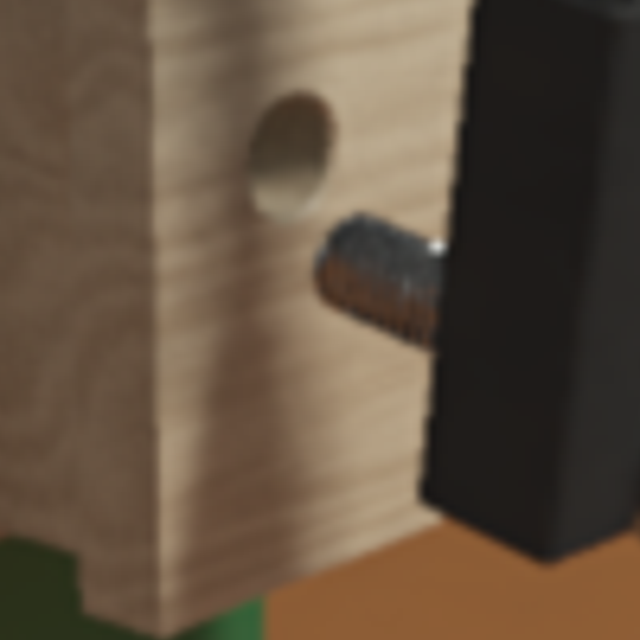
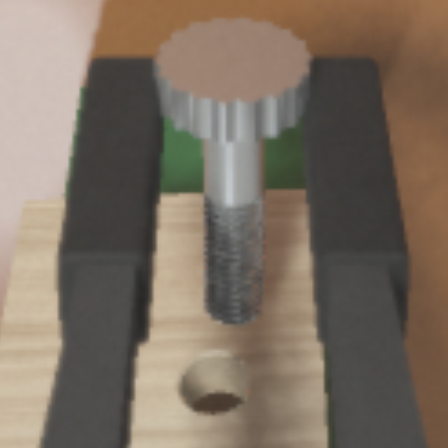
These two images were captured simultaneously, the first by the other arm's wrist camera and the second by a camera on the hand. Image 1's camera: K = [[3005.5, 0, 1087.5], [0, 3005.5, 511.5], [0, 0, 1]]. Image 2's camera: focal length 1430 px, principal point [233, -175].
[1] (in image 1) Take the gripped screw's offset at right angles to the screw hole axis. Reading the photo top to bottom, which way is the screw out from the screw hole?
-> Toward the bottom

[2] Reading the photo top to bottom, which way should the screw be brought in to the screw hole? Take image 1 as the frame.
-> Toward the top

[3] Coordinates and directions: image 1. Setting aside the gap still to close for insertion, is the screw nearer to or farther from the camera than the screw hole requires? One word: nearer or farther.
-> nearer

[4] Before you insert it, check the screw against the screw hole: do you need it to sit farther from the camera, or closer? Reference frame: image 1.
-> Farther

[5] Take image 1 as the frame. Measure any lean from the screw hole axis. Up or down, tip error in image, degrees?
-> Up 8°

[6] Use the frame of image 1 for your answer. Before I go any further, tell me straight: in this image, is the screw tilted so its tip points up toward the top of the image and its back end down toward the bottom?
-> Yes
